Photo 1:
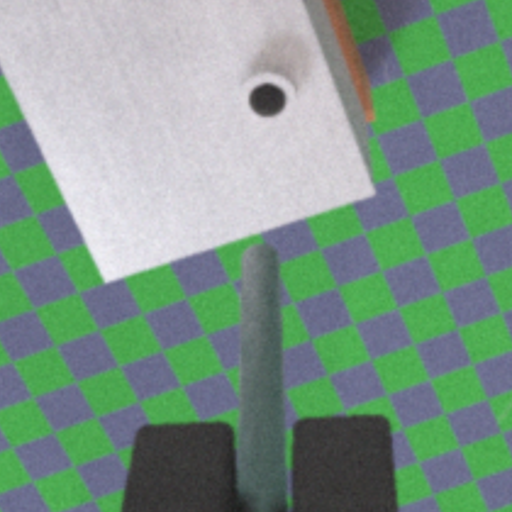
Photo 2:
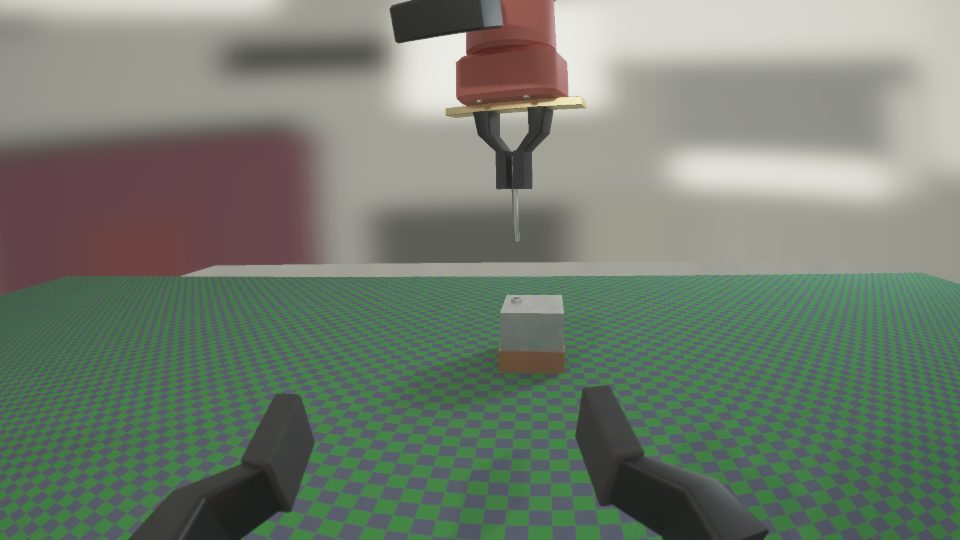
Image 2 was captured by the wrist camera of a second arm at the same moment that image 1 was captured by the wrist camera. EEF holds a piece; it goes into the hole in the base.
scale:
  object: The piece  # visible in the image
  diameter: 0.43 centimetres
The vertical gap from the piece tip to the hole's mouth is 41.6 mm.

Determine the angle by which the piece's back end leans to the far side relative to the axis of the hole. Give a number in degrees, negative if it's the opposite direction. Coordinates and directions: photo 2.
1
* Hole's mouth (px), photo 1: (267, 100)
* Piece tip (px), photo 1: (260, 260)
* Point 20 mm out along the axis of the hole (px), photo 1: (265, 166)
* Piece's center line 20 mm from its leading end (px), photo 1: (261, 373)
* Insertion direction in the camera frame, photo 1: [-0.07, -0.36, 0.93]
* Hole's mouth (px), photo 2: (516, 298)
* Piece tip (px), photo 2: (516, 241)
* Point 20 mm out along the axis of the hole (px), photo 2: (516, 271)
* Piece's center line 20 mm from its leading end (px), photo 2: (515, 212)
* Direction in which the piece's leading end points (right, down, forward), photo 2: [0.04, 0.99, 0.17]
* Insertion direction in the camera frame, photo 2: [0.03, 0.98, 0.19]
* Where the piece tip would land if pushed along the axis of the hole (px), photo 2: (517, 298)
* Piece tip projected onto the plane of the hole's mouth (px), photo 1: (266, 102)
